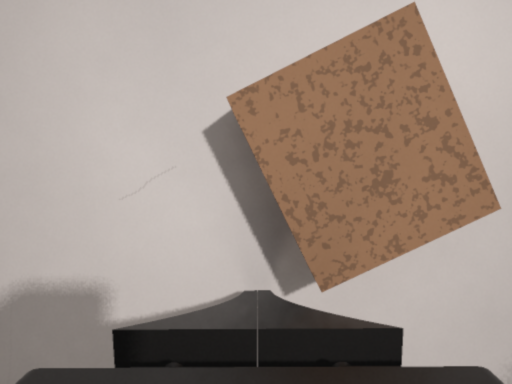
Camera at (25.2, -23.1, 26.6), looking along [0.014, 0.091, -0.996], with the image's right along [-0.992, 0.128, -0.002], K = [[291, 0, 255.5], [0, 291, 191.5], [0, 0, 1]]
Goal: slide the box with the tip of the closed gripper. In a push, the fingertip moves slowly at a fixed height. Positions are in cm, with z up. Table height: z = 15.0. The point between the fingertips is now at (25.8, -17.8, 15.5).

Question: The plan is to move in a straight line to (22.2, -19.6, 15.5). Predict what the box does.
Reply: It slides, and turns counterclockwise by about 25° (seen from above).
